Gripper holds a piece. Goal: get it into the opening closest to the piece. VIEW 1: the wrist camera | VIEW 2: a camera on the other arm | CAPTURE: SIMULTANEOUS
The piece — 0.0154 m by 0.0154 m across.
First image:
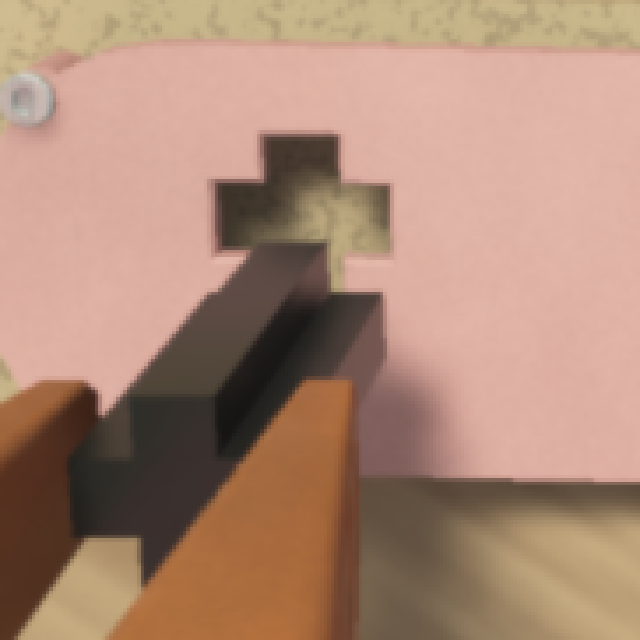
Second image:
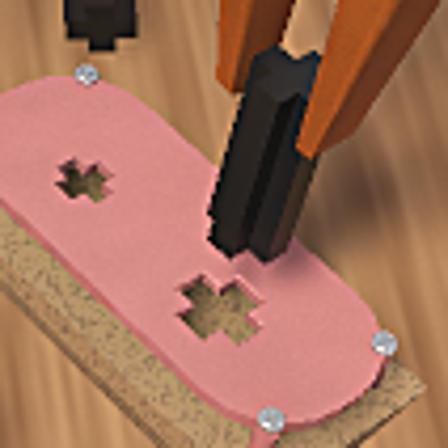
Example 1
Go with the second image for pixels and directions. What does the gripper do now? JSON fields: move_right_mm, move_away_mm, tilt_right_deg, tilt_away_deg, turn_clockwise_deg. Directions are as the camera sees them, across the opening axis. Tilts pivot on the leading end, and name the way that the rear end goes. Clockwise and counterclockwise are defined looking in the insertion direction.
{"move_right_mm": -0.4, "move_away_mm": -5.9, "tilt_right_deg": 0, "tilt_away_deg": 0, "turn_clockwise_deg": 1}

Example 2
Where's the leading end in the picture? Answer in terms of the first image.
(298, 325)

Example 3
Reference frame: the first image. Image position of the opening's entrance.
(301, 222)

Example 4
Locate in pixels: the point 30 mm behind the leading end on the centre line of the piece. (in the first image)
(210, 451)

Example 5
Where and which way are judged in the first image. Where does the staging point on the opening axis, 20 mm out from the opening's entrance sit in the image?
(250, 283)

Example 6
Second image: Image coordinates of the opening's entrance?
(221, 307)

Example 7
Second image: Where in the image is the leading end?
(246, 232)

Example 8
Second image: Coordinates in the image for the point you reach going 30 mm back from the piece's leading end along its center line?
(284, 115)

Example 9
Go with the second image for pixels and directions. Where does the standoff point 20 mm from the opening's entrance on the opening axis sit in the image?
(243, 236)

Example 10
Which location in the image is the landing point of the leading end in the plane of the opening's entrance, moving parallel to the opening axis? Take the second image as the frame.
(229, 286)

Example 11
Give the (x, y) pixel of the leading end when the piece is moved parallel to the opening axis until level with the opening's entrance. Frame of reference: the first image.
(333, 275)

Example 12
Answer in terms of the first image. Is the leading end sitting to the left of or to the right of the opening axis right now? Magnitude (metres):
Right, 0.003 m

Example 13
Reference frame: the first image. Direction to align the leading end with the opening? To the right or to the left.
Left

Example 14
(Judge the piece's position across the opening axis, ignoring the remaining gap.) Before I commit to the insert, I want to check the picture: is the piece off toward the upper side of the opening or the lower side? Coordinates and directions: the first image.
It's off toward the lower side in the picture.

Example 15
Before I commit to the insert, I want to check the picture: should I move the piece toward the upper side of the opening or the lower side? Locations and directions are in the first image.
Move it toward the upper side in the picture.
